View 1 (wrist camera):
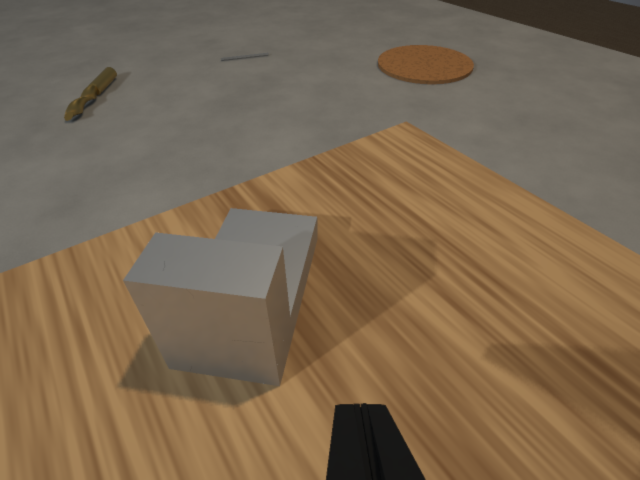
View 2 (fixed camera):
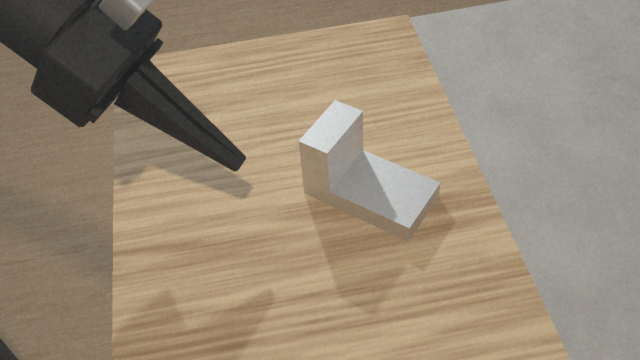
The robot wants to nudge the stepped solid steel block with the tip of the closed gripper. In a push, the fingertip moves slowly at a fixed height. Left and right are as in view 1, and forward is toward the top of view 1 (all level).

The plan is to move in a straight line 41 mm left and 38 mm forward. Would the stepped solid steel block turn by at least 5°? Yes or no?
No

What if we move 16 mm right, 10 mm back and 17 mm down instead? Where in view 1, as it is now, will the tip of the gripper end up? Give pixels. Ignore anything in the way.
[411, 466]

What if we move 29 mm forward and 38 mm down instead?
[350, 382]

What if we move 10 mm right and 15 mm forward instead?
[387, 363]

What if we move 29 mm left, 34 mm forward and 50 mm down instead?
[282, 383]

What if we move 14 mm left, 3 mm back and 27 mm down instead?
[313, 453]

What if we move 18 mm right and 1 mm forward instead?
[420, 405]

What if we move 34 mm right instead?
[476, 410]
